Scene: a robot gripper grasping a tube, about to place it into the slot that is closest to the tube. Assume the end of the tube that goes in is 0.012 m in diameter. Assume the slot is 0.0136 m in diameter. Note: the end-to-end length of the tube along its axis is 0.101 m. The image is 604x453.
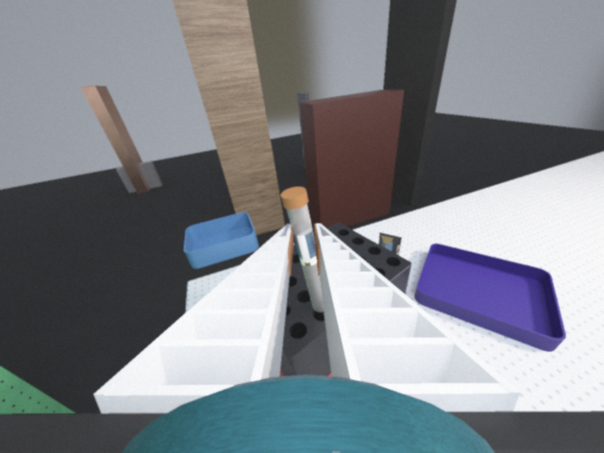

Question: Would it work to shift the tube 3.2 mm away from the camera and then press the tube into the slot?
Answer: No. That move goes the wrong way. Tilt the tube's top 5 degrees right, pivoting on its bottom. Shift the tube 3.2 mm towards the camera. Then guide it straight in.
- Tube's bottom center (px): (320, 306)
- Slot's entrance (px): (321, 313)
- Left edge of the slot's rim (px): (312, 314)
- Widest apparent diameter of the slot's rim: 17 px
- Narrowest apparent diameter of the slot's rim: 15 px
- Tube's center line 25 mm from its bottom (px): (315, 284)
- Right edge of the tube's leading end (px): (327, 305)
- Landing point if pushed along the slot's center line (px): (321, 310)
